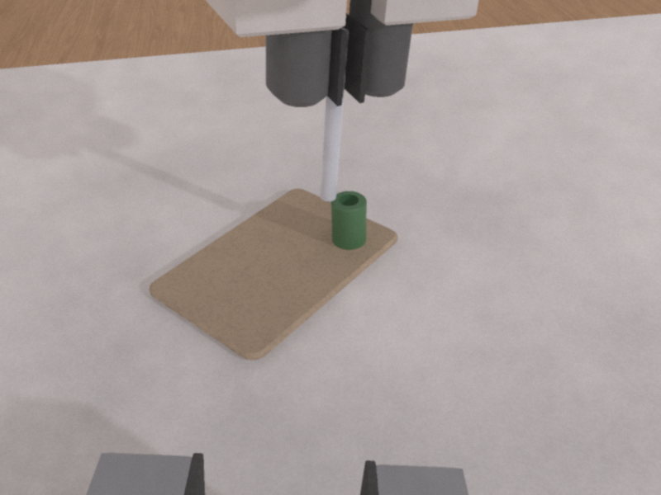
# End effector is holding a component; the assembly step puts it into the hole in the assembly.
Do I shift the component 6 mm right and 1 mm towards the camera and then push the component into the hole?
No. Tilt the component's tail end 4.9 degrees left and 2.5 degrees towards the camera, pivoting on its bottom. Then make that move, and push it straight in.
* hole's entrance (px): x=348, y=200
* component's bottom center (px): x=327, y=196
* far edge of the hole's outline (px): x=348, y=194
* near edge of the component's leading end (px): x=328, y=201
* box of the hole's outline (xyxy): [338, 194, 358, 205]
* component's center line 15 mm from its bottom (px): x=331, y=146
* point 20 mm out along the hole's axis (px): x=348, y=133
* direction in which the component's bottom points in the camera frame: [-0.06, 0.80, 0.60]
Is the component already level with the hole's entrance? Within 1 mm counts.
yes
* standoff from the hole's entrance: 0 mm
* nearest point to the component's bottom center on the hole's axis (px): x=348, y=199
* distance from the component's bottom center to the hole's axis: 6 mm
